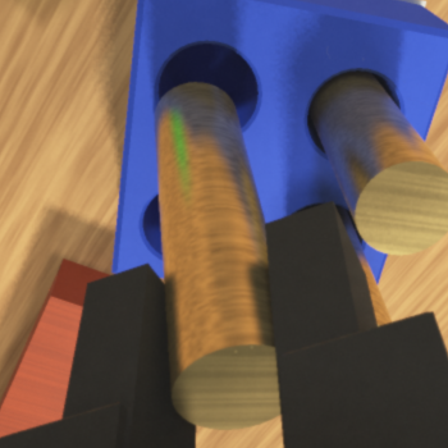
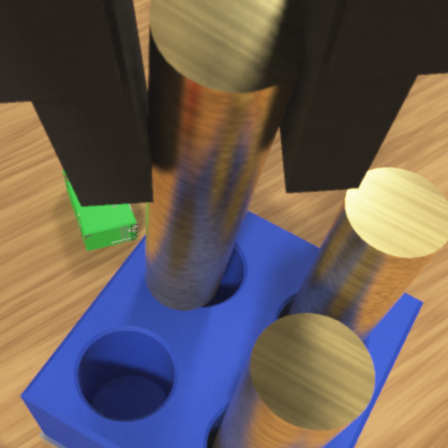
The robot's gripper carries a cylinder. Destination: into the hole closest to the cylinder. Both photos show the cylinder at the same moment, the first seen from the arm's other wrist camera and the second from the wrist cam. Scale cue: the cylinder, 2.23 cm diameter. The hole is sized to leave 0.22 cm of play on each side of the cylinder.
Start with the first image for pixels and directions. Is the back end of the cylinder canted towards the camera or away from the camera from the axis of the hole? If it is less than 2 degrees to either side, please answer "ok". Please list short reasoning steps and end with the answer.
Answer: If it were straight, the cylinder would be seen about 21° from end-on
It's seen about 30° from end-on
Its back end leans 30 - 21 = 9° away from the camera, so its tip points towards the camera
Final answer: away
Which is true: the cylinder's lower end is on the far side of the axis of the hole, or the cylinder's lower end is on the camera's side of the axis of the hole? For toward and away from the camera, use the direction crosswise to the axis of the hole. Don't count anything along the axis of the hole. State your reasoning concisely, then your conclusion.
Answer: The first image: tip at (196, 120), hole at (208, 94)
The second image: tip at (182, 274), hole at (200, 266)
Let g be the gap along the axis, d the offset away from the first image's camera, and s the offset to the right in the first image
s ≈ -3.4 mm
In the first image it looks 6.7 mm out along the axis: 0.32 g + 0.95 d + 0.03 s = 6.7
In the second image it looks -3.3 mm out along the axis: 0.56 g - 0.81 d - 0.2 s = -3.3
Solving: g = 2.2 mm, d = 6.4 mm
Final answer: far side
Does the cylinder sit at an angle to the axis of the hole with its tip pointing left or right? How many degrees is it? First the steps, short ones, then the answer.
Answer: Tip at (196, 120)
50 mm back along its center line: (215, 238)
If it were straight, that would be at (194, 207)
The difference has a component of 20.1 px right
At about 4.87 px/mm, that's 20.1 / 4.87 = 4.1 mm
Its back end leans asin(4.1 / 50) = 5° that way, so its tip points left
Final answer: left, 5 degrees
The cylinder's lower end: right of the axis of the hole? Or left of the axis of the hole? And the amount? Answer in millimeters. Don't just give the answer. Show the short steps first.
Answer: Tip at (196, 120), hole at (208, 94)
Gap along the axis ≈ 2.1 mm
Pushed straight in, it lands at (196, 117)
Its miss has a component of 12.9 px left
Scale that way ≈ 3.74 px/mm
Offset = 12.9 / 3.74 = 3.4 mm
Final answer: left, 3.4 mm
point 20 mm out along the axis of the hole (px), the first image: (209, 121)
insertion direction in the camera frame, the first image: [-0.11, -0.50, 0.86]
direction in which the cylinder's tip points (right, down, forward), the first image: [-0.18, -0.63, 0.76]
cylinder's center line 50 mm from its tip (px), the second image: (200, 180)
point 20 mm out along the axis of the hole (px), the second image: (207, 224)
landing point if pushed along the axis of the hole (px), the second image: (182, 278)
